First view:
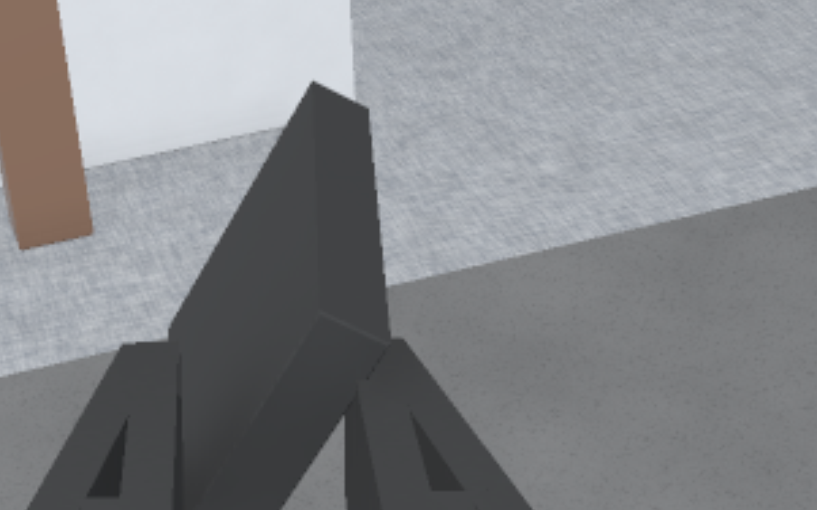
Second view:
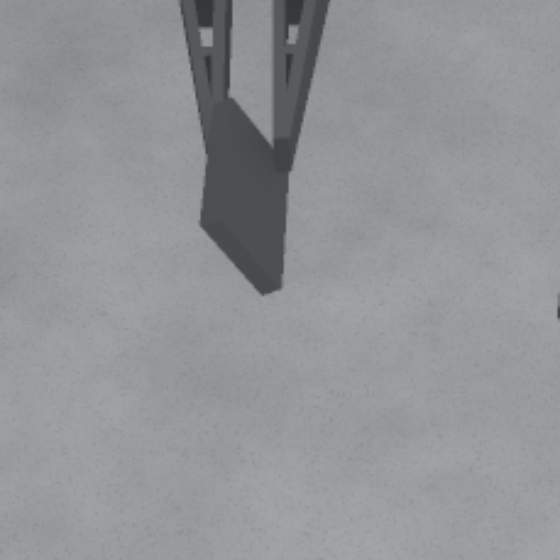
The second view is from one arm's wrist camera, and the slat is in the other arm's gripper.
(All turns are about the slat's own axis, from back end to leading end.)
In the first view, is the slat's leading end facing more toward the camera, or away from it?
Away

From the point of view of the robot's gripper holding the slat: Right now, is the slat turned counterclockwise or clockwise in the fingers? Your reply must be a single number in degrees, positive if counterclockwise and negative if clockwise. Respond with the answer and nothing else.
-28

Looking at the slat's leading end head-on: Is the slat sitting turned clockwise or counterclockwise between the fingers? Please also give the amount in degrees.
28° counterclockwise

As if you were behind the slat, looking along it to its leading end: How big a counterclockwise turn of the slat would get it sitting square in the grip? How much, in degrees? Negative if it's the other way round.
+28
